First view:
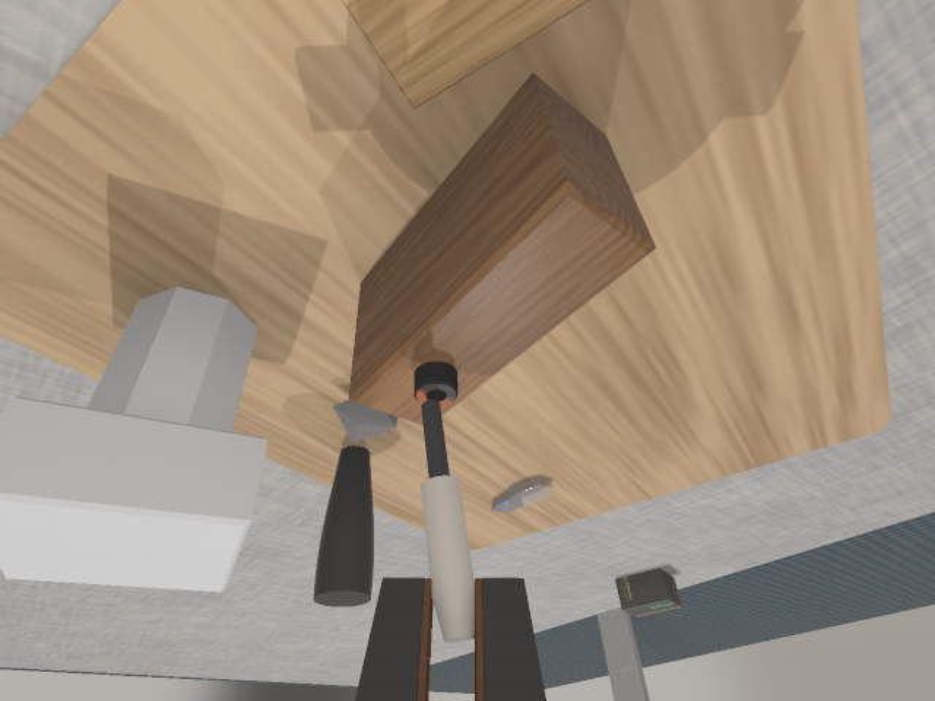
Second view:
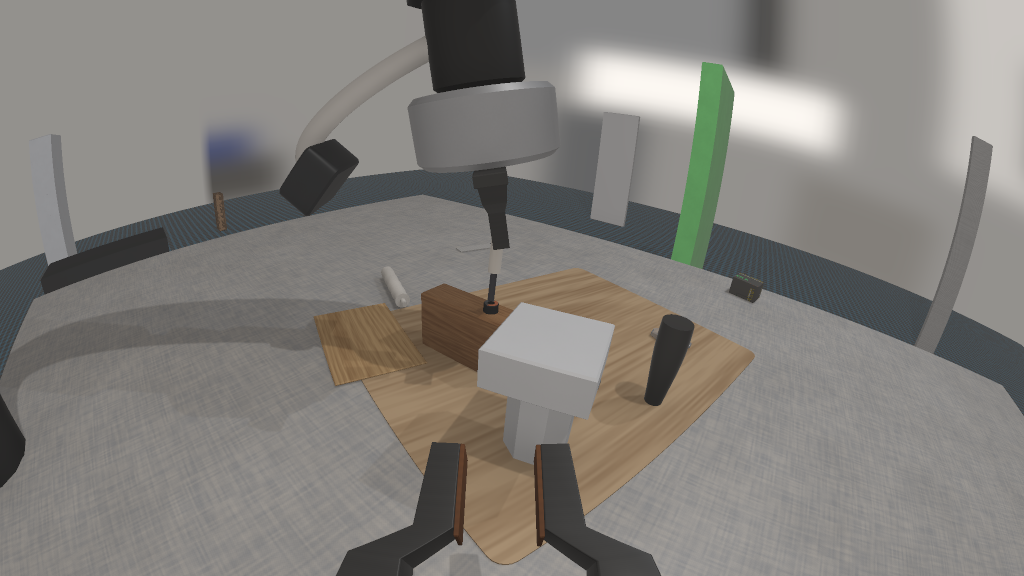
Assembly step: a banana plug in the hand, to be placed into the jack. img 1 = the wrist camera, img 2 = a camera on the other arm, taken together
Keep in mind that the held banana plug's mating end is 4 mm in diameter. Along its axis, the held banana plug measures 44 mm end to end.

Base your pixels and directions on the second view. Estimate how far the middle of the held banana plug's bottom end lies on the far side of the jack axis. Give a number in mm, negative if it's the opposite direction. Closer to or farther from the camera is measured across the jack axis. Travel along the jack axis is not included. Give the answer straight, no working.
-1.3
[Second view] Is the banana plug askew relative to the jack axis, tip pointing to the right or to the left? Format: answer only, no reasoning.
left
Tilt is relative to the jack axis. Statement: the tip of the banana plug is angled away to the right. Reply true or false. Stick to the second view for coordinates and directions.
false
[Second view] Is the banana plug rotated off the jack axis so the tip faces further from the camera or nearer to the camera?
nearer
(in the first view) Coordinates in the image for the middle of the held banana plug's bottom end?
(430, 403)
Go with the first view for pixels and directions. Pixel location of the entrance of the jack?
(436, 395)
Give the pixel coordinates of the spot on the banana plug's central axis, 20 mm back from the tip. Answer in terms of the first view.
(441, 494)
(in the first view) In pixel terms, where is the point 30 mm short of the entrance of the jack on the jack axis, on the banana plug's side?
(439, 535)
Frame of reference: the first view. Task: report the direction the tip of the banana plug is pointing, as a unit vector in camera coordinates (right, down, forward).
[-0.15, -0.79, 0.60]
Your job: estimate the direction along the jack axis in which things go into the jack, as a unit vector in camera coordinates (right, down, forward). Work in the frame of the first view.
[-0.06, -0.77, 0.64]
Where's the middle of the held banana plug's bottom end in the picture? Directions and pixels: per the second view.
(490, 300)
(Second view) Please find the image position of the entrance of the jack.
(491, 302)
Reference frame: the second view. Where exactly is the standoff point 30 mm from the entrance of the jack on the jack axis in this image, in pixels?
(494, 256)
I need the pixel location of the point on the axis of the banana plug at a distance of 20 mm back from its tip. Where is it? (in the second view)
(494, 268)
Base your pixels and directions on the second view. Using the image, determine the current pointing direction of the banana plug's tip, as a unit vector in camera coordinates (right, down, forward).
[-0.12, 0.94, 0.32]
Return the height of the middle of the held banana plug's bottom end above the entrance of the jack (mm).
2.1
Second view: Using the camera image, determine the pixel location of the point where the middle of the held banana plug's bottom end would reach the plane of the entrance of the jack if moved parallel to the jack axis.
(490, 303)
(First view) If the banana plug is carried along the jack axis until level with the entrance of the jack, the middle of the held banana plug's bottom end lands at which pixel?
(430, 394)
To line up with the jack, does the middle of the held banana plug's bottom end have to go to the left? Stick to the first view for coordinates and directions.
no
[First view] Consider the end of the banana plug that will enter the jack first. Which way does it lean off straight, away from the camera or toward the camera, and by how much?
Toward the camera, 3°
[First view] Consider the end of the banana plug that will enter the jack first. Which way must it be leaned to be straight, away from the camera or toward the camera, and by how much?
Away from the camera, 3°
